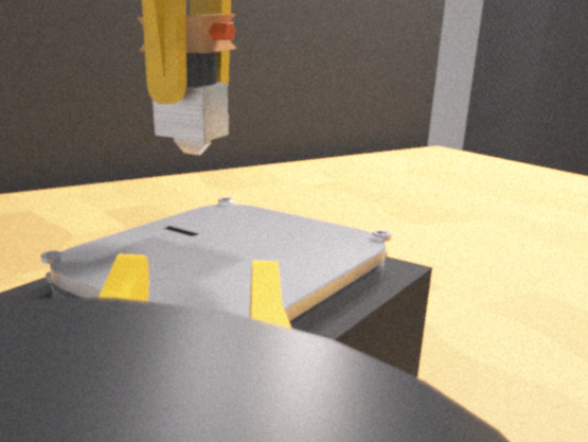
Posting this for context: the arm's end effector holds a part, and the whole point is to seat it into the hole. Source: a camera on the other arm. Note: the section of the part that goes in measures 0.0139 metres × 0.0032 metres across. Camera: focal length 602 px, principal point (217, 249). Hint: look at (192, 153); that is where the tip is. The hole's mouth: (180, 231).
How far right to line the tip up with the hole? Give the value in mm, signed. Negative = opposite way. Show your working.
Tip at (192, 153), hole at (180, 231)
Gap along the axis ≈ 26.0 mm
Pushed straight in, it lands at (193, 227)
Its miss has a component of 12.9 px right
Scale that way ≈ 2.89 px/mm
Offset = 12.9 / 2.89 = 4.5 mm
Final answer: -4.5
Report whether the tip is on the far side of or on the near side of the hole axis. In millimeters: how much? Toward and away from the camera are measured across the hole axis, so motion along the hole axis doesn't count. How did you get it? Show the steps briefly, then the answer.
Tip at (192, 153), hole at (180, 231)
Gap along the axis ≈ 26.0 mm
Pushed straight in, it lands at (193, 227)
Its miss has a component of 3.4 px to the far side
Scale that way ≈ 0.88 px/mm
Offset = 3.4 / 0.88 = 3.9 mm
Final answer: Far side, 3.9 mm
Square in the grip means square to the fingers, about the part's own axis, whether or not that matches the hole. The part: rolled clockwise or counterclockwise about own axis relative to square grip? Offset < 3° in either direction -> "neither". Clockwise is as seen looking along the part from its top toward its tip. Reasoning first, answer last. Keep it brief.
Across its tip, its midline runs from (185, 152) to (199, 154)
Square in the fingers, that would run from (185, 152) to (199, 154)
So it's rolled about 0°
Final answer: neither
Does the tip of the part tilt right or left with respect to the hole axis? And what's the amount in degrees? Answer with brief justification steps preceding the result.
Tip at (192, 153)
30 mm back along its center line: (187, 59)
If it were straight, that would be at (191, 59)
The difference has a component of 3.9 px left
At about 3.16 px/mm, that's 3.9 / 3.16 = 1.2 mm
Its top leans asin(1.2 / 30) = 2° that way, so its tip points right
Final answer: Right, 2°
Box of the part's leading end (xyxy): [184, 151, 200, 154]
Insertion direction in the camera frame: [0.00, 0.94, 0.34]
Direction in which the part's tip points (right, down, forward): [0.03, 0.92, 0.38]
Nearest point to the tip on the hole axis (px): (179, 155)
